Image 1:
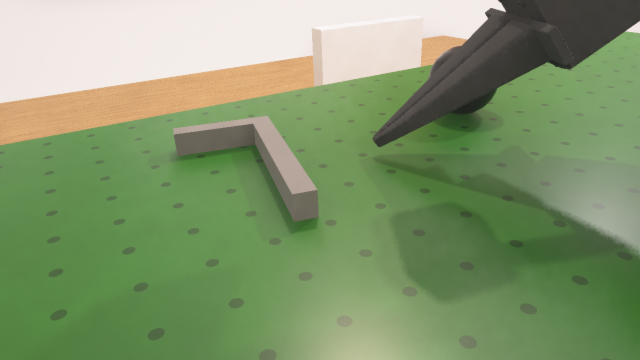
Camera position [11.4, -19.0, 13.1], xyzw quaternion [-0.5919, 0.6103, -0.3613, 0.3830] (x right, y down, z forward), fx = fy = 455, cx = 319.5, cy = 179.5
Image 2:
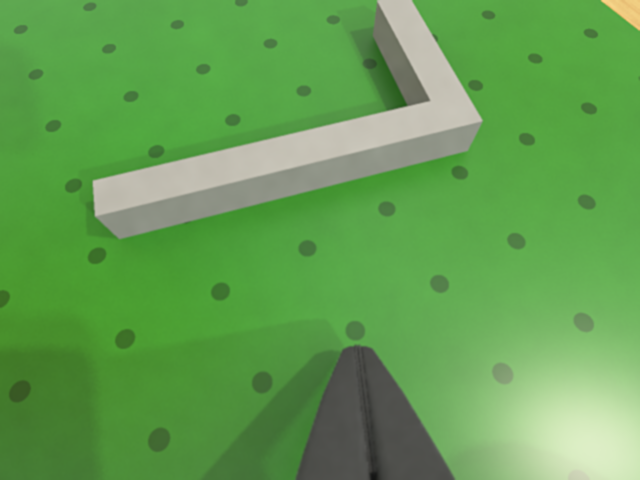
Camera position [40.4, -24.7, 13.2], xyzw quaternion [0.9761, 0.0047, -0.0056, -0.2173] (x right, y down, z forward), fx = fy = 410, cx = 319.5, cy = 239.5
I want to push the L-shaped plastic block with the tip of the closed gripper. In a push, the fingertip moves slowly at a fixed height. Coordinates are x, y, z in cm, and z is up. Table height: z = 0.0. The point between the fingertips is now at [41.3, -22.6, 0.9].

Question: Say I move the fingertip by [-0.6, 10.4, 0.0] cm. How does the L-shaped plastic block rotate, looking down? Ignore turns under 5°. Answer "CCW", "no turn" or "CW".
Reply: no turn

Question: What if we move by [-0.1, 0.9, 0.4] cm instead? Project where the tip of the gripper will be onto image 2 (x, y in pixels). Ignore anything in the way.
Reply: [352, 319]
